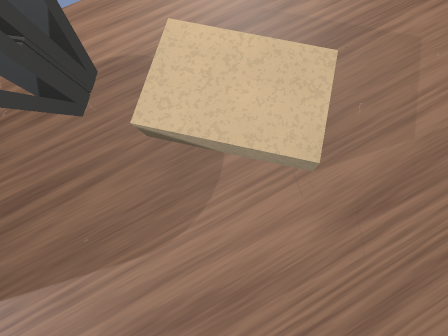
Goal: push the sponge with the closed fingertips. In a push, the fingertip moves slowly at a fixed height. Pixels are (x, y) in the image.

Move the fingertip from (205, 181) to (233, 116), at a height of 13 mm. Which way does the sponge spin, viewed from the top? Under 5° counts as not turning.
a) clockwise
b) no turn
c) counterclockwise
b

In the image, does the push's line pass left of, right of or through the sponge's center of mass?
Through it

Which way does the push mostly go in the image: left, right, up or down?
up
